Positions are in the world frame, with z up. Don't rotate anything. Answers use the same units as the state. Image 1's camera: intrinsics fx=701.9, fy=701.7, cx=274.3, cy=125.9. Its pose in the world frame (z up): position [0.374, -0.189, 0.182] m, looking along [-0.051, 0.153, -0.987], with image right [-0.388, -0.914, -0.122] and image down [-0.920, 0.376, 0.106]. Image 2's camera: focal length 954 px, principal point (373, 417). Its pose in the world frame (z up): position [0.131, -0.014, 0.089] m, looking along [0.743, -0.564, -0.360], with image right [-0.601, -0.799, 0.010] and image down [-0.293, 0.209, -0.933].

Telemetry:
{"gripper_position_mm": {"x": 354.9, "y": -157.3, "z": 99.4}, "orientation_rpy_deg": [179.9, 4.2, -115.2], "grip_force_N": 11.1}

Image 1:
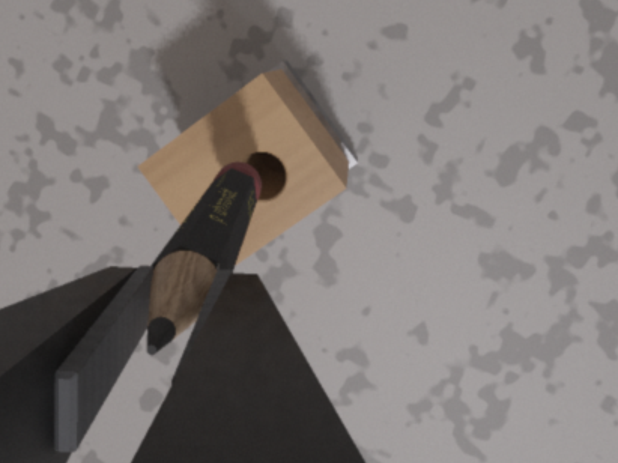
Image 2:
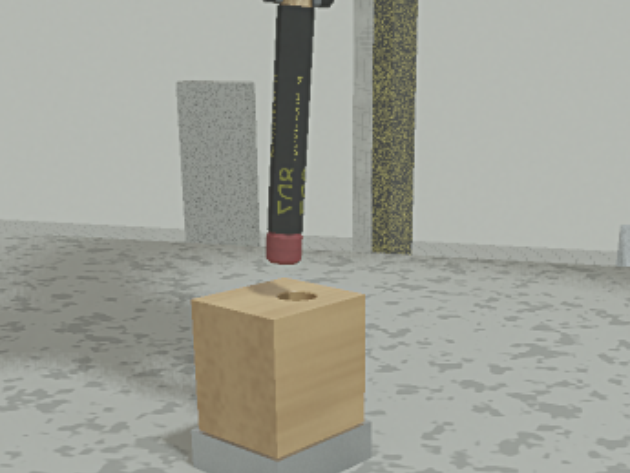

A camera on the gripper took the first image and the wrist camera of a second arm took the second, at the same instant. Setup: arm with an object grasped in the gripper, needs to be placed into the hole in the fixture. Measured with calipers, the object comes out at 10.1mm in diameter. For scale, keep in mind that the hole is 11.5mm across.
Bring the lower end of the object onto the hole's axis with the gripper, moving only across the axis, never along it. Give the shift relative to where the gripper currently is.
{"x": -1.4, "y": -3.4, "z": 0.0}

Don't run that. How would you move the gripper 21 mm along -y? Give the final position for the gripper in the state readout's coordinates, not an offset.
{"x": 354.9, "y": -178.3, "z": 99.4}
